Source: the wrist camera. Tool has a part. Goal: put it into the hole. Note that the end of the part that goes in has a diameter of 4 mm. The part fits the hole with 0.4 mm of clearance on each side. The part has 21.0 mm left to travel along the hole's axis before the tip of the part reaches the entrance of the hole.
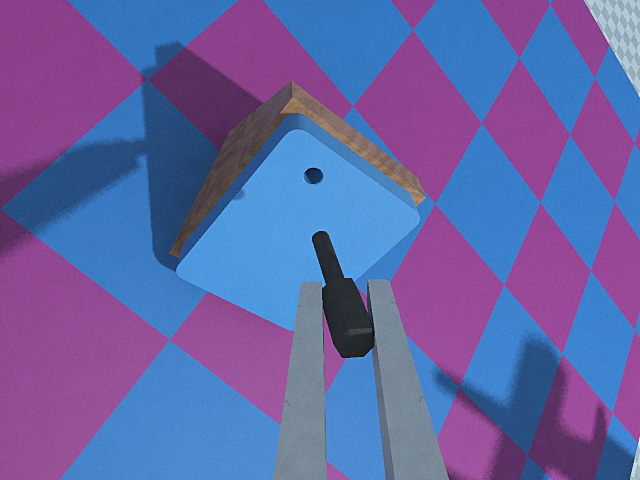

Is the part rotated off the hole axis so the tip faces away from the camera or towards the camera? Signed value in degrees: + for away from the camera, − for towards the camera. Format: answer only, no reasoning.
1.5

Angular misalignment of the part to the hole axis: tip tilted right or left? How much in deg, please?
left, 7.5°

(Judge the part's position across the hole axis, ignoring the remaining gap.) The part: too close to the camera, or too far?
Too far

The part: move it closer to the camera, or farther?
Closer
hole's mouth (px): [312, 176]
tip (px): [320, 237]
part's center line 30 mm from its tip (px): [353, 333]
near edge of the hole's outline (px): [312, 168]
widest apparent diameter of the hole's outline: 19 px
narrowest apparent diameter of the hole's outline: 16 px
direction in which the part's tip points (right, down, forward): [-0.20, -0.58, 0.79]
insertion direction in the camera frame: [-0.07, -0.62, 0.78]
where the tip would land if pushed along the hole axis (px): [314, 188]
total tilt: 7.7°
